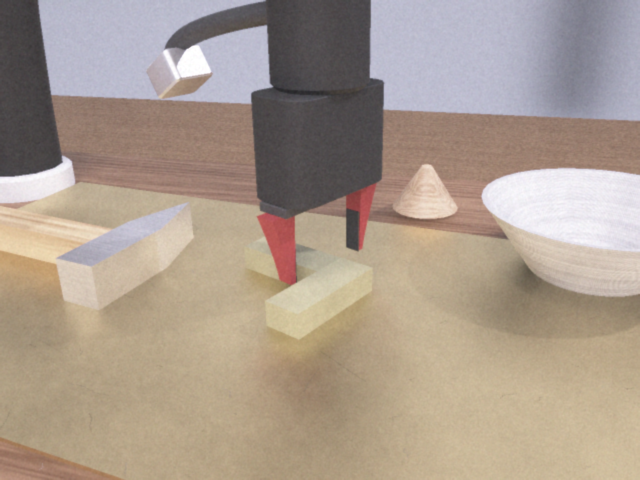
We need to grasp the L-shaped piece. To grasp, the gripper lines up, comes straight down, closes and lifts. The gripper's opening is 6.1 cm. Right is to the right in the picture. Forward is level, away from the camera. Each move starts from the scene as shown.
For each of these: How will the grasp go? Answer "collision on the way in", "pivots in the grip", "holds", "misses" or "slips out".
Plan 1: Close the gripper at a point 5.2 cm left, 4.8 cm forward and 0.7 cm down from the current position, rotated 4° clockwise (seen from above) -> misses
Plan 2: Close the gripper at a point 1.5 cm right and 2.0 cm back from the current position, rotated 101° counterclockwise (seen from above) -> collision on the way in
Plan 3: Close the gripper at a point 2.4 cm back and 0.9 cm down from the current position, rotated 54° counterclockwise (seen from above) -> collision on the way in
